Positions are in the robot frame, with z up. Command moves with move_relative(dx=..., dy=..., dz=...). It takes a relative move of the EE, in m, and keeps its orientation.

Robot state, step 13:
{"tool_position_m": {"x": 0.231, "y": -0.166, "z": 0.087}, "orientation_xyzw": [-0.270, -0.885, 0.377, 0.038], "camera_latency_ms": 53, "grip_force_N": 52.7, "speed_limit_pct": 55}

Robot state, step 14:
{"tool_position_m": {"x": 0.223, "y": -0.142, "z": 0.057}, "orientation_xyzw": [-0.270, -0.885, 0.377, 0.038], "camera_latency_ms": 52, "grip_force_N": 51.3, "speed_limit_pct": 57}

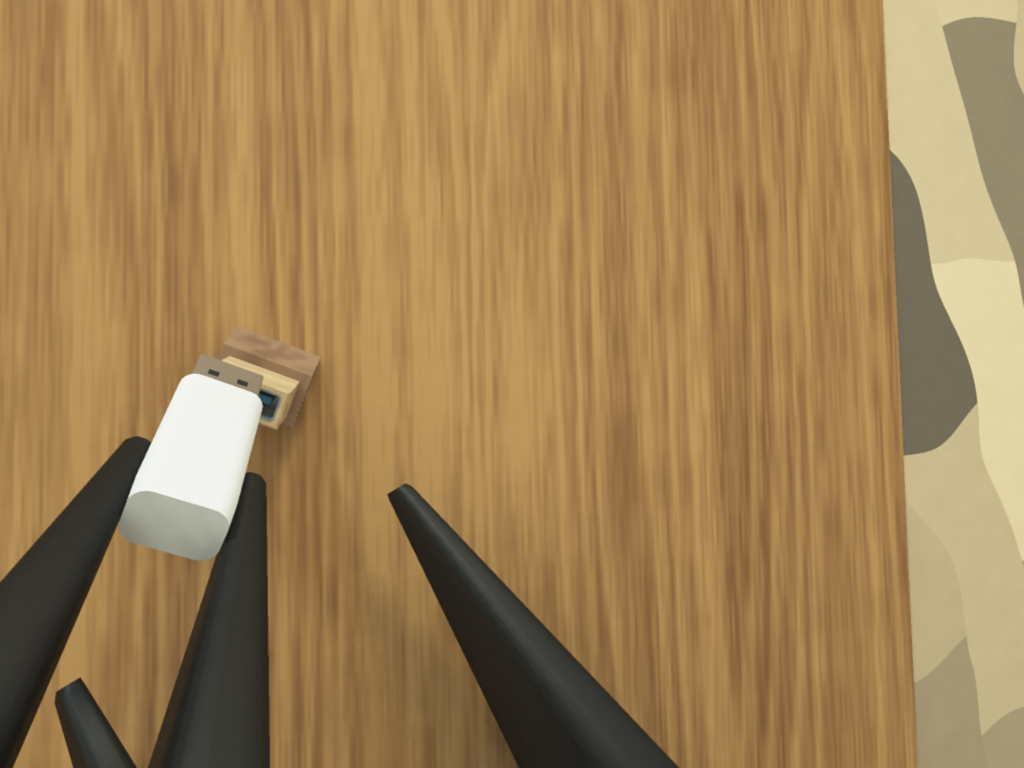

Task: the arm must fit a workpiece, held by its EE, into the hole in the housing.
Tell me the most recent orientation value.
[-0.270, -0.885, 0.377, 0.038]
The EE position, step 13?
{"x": 0.231, "y": -0.166, "z": 0.087}
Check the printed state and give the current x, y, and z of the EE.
{"x": 0.223, "y": -0.142, "z": 0.057}
